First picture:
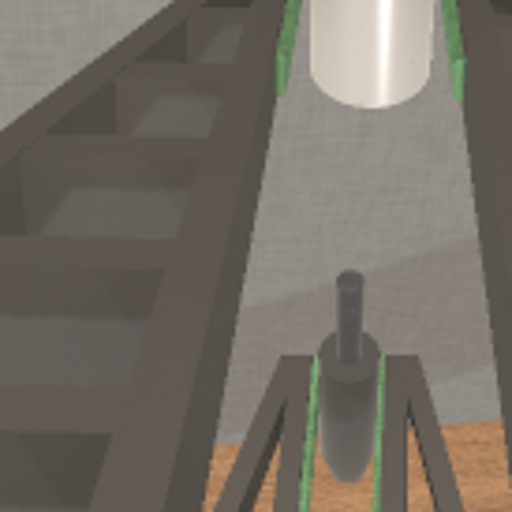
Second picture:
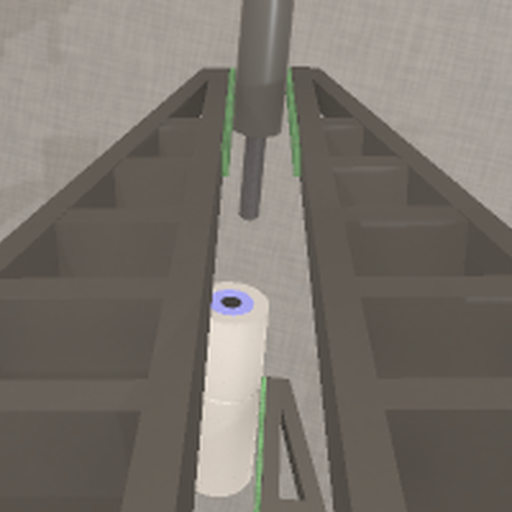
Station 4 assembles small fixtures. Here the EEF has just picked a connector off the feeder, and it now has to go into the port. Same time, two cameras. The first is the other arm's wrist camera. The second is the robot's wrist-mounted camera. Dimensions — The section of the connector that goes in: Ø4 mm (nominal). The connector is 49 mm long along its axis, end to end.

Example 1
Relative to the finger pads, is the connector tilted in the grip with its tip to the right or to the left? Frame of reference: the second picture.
left
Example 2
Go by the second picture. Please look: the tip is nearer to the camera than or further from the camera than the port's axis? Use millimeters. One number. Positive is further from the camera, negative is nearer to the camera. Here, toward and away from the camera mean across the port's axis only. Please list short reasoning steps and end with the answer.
The second picture: tip at (248, 217), port at (231, 302)
The first picture: tip at (350, 278), port at (370, 65)
Let g be the gap along the axis, d the offset away from the second picture's camera, and s the offset to the right in the second picture
s ≈ 2.0 mm
In the second picture it looks 15.7 mm out along the axis: 0.84 g + 0.54 d = 15.7
In the first picture it looks 29.8 mm out along the axis: 0.74 g - 0.67 d = 29.8
Solving: g = 27.7 mm, d = -13.9 mm
Final answer: -13.9
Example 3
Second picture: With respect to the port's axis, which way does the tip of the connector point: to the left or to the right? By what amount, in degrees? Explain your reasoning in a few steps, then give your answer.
Tip at (248, 217)
30 mm back along its center line: (262, 65)
If it were straight, that would be at (262, 65)
The difference has a component of 0.0 px to the right
At about 5.61 px/mm, that's 0.0 / 5.61 = 0.0 mm
Its tail end leans asin(0.0 / 30) = 0° that way
Final answer: 0 degrees
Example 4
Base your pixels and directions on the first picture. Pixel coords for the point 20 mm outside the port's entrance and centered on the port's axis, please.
(367, 167)
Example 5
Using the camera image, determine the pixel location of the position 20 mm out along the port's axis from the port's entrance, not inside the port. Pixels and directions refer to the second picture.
(238, 218)
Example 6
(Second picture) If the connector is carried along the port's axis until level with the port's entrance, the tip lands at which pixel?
(237, 342)
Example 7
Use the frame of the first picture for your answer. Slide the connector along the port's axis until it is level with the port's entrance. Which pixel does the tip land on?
(352, 140)
